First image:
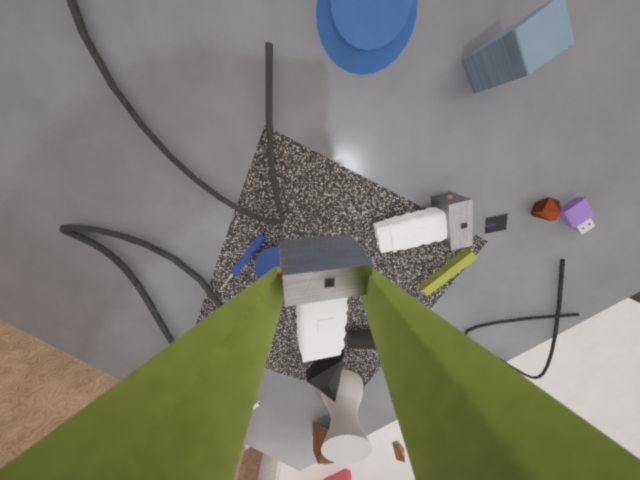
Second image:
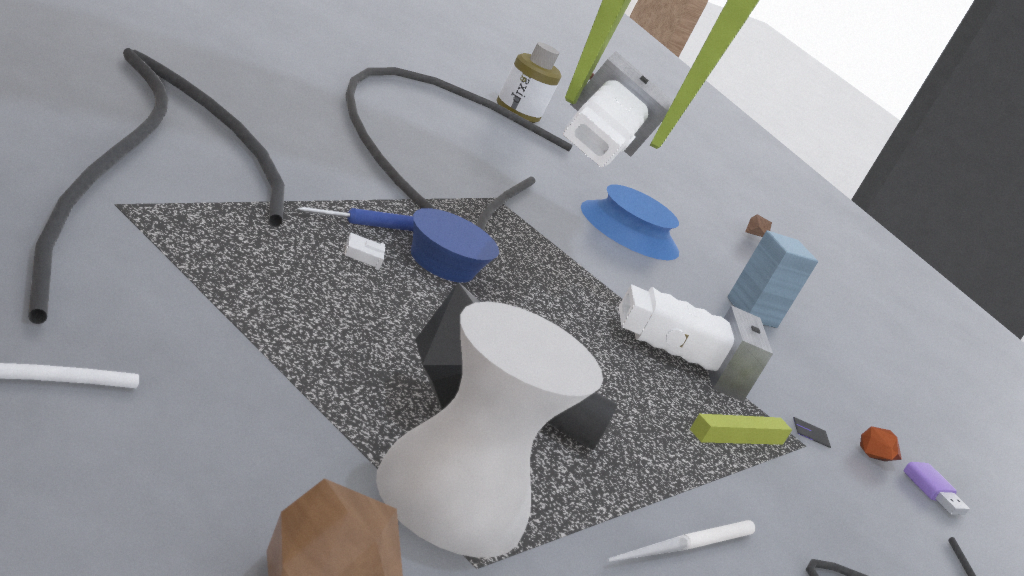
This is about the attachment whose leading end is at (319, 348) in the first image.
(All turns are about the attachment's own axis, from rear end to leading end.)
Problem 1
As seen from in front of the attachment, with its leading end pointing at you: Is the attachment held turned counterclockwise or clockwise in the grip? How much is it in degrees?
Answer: 13 degrees clockwise
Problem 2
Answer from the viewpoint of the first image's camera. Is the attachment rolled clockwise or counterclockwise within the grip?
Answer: counterclockwise
